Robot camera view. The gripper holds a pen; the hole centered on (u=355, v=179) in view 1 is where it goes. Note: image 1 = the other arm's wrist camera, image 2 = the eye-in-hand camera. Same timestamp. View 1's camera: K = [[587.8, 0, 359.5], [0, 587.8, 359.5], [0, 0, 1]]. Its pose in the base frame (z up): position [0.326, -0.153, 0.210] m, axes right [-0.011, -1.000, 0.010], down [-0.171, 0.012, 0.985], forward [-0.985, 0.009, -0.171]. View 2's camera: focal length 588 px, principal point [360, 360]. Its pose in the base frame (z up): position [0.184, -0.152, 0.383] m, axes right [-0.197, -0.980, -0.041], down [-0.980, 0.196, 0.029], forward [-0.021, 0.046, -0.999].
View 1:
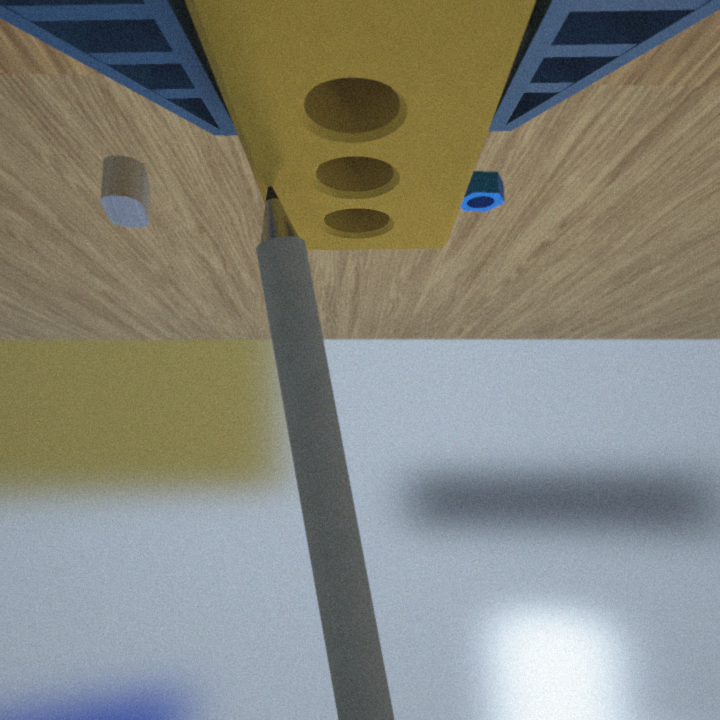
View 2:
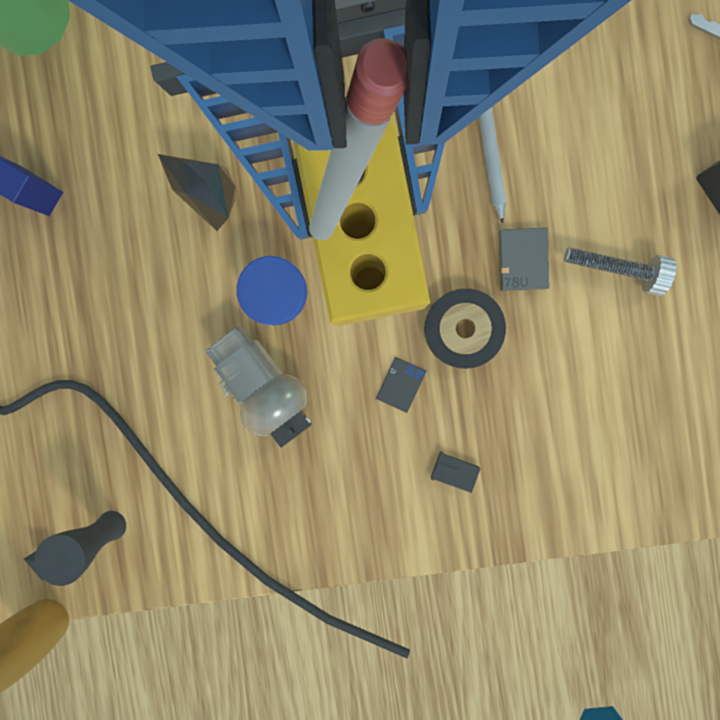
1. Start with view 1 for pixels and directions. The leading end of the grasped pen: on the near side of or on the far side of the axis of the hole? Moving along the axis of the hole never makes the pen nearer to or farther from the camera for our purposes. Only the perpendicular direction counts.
Far side
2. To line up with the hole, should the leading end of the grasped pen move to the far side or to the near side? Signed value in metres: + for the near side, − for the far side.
0.0035
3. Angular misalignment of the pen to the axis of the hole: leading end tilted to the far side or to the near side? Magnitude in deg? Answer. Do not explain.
1° to the near side
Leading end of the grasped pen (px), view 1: [270, 187]
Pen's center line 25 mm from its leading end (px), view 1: [294, 322]
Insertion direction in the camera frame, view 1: [-0.01, -0.98, 0.17]
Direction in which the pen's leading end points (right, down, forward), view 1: [-0.19, -0.97, 0.14]
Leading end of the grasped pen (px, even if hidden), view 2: [319, 233]
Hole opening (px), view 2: [357, 220]
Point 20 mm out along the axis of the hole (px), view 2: [354, 207]
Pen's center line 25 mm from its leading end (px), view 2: [324, 219]
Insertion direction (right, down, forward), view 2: [0.04, -0.03, 1.00]
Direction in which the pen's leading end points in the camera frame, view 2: [-0.14, -0.02, 0.99]
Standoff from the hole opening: 0.0002 m
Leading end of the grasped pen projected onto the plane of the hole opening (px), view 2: [319, 233]
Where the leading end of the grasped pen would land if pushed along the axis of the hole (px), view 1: [270, 186]
